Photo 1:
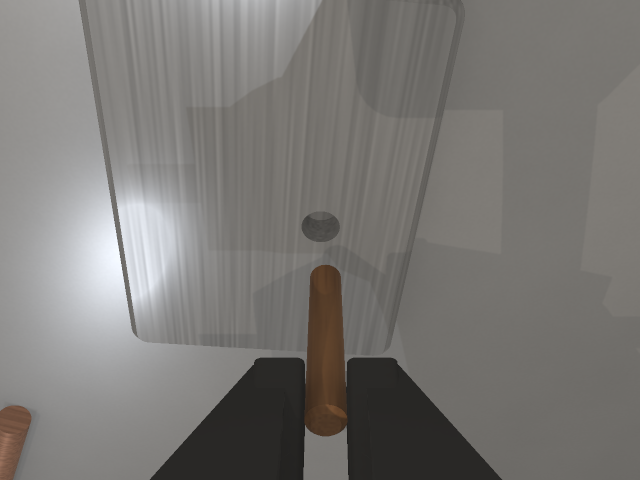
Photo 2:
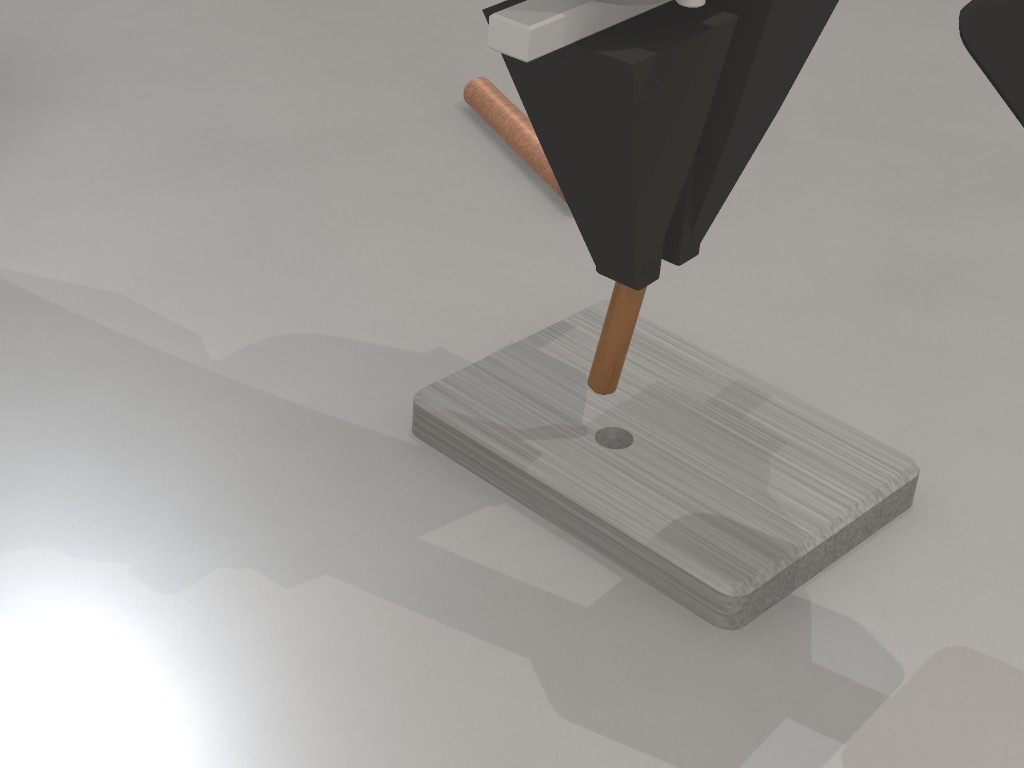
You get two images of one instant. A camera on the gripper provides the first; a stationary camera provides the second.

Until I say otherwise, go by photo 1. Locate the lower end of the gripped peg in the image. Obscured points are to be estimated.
(325, 275)
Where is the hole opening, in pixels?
(320, 227)
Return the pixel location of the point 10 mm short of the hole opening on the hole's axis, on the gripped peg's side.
(320, 257)
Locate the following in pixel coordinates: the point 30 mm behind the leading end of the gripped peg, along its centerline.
(325, 377)
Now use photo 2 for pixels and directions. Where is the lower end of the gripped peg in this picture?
(601, 387)
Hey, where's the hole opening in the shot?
(614, 437)
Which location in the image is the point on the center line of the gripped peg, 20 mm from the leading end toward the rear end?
(623, 310)
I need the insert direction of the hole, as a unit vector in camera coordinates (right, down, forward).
[-0.06, 0.84, 0.54]
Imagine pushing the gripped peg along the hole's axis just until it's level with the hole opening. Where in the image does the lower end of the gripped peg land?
(596, 432)
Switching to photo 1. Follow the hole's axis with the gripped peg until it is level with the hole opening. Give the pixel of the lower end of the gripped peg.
(325, 241)
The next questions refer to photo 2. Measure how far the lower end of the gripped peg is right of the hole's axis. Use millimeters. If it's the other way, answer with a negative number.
-4
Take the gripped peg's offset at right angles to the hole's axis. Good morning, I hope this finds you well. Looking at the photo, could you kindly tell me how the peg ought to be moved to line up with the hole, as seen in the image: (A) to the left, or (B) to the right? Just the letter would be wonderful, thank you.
B
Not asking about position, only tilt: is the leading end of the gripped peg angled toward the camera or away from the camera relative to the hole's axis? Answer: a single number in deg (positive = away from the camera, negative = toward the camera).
5
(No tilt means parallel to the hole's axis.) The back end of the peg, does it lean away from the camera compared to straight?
No
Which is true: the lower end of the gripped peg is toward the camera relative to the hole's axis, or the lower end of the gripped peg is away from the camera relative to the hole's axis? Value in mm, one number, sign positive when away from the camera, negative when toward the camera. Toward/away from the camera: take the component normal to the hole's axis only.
1
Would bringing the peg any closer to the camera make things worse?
No
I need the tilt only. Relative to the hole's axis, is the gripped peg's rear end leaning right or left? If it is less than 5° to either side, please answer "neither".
right
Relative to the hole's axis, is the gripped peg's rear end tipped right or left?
right
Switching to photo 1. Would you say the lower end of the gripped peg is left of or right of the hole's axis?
right
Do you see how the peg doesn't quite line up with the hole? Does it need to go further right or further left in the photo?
It needs to go further left.
